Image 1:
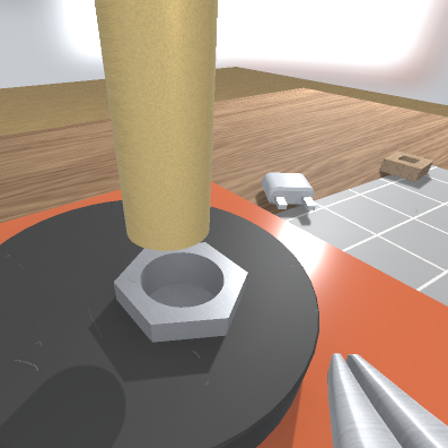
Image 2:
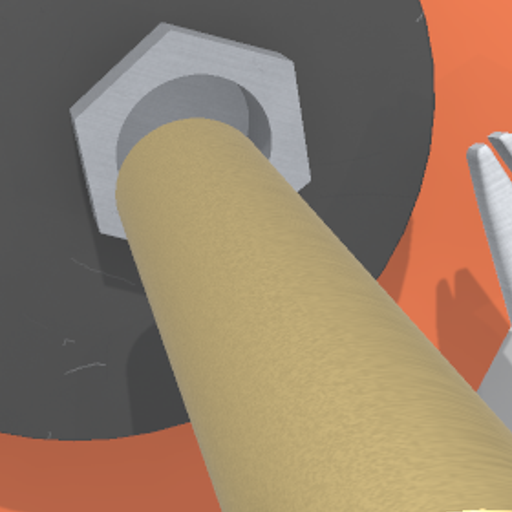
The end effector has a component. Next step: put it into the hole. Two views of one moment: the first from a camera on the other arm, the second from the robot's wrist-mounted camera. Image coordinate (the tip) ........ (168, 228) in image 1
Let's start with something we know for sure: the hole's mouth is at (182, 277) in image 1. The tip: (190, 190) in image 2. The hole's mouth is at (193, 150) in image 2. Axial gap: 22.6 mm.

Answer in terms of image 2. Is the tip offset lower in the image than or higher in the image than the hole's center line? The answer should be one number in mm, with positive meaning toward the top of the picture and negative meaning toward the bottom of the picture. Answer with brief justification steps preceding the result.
Tip at (190, 190), hole at (193, 150)
Gap along the axis ≈ 22.6 mm
Pushed straight in, it lands at (168, 159)
Its miss has a component of 9.2 px toward the bottom of the picture
Scale that way ≈ 4.27 px/mm
Offset = 9.2 / 4.27 = 2.2 mm
Final answer: -2.2
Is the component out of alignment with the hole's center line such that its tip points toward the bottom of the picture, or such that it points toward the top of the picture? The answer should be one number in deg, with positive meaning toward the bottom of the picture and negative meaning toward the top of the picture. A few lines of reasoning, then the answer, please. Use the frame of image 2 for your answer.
Tip at (190, 190)
50 mm back along its center line: (244, 283)
If it were straight, that would be at (258, 288)
The difference has a component of 4.6 px toward the top of the picture
At about 5.67 px/mm, that's 4.6 / 5.67 = 0.8 mm
Its back end leans asin(0.8 / 50) = 1° that way, so its tip points toward the bottom of the picture
Final answer: 1
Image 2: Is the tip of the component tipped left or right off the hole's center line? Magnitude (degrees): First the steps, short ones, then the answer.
Tip at (190, 190)
50 mm back along its center line: (244, 283)
If it were straight, that would be at (258, 288)
The difference has a component of 14.2 px left
At about 6.2 px/mm, that's 14.2 / 6.2 = 2.3 mm
Its back end leans asin(2.3 / 50) = 3° that way, so its tip points right
Final answer: Right, 3 degrees
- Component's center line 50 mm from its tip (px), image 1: (160, 71)
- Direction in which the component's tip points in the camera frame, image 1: [0.00, 0.80, 0.60]
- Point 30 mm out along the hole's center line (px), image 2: (226, 192)
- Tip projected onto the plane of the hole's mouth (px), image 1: (169, 274)
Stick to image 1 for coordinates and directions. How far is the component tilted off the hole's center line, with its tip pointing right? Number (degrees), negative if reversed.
1
